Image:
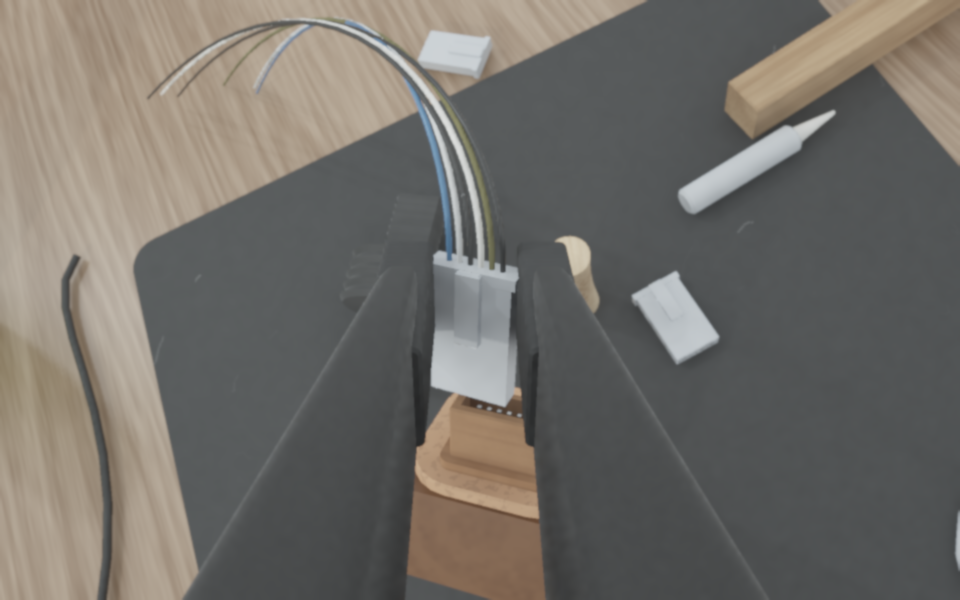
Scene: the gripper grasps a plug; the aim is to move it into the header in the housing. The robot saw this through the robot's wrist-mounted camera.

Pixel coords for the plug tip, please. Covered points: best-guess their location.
(472, 390)

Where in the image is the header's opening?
(504, 405)

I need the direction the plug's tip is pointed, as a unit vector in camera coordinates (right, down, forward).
[-0.02, 0.88, 0.48]

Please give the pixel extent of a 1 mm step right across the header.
5.3

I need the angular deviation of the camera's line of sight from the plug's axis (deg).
54

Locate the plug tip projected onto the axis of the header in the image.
(504, 393)

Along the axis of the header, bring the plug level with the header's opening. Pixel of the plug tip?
(472, 403)

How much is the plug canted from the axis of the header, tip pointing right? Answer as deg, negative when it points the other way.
-1

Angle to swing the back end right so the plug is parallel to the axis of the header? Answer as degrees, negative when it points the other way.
-1

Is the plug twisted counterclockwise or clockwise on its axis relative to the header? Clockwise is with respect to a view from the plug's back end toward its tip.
Clockwise

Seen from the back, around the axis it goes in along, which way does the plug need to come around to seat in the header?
Counterclockwise

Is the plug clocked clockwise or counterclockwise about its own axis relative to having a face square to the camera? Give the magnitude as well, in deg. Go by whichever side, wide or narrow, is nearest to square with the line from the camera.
23° clockwise

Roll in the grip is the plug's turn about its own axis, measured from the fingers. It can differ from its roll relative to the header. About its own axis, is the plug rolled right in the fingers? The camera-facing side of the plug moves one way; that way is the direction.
No

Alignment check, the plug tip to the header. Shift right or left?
Right

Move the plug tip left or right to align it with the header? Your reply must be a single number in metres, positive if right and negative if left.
0.0061
